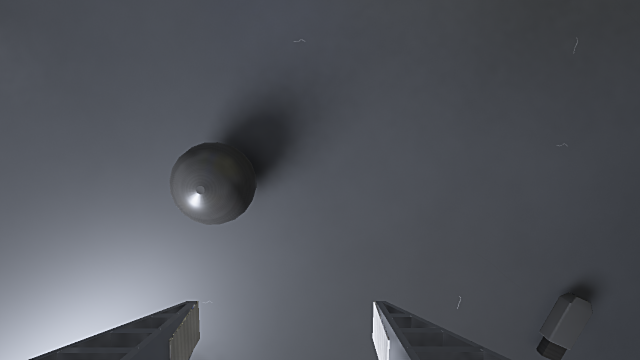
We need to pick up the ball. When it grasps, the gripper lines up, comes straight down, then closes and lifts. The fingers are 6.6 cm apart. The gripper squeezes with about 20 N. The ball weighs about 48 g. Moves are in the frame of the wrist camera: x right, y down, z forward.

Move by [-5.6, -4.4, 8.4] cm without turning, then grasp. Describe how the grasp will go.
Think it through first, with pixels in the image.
Open fingertips: [159, 193] and [263, 194]
Their height above the table: 3.2 cm
Way in: clear.
The fingers overlap it by 2.1 cm from their tips.
Width at the pads: 5.1 cm
Once gripped, the pads press on it about 10° from head-on.
Weight: about 48 g
Center of mass: [214, 183], 0.6 cm horizontally from the middle of where it's gripped
The pads can hold that.
Answer: It's held firmly, and lifts cleanly.
